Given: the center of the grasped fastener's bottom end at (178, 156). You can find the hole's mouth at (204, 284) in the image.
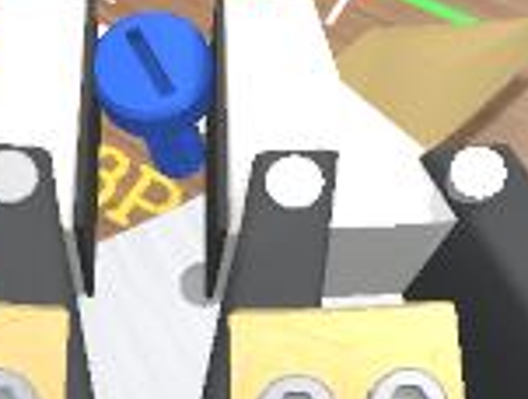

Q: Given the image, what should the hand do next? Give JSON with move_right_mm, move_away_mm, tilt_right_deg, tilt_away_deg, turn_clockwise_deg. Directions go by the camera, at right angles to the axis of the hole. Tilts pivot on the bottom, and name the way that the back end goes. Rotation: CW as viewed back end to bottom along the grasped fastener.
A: {"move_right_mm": 0.4, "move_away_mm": 0.1, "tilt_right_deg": 3, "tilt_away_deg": 0, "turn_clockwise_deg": 0}
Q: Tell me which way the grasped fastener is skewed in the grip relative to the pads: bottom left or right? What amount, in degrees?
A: right, 8°
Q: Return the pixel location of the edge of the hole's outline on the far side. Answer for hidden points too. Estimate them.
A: (200, 262)
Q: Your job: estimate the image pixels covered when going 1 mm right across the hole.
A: 6.7
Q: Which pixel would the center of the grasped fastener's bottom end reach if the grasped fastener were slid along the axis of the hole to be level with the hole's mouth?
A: (201, 285)
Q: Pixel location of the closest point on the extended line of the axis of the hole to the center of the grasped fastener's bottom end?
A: (182, 155)
